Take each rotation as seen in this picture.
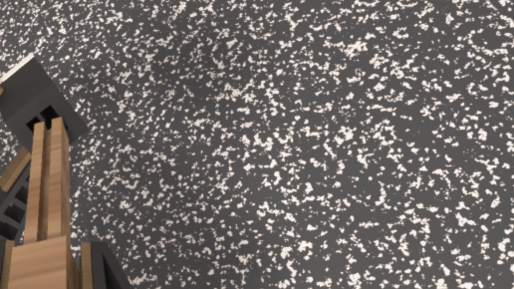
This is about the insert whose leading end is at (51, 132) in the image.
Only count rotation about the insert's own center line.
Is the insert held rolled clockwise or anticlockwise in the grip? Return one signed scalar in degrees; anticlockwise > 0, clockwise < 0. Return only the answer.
+18
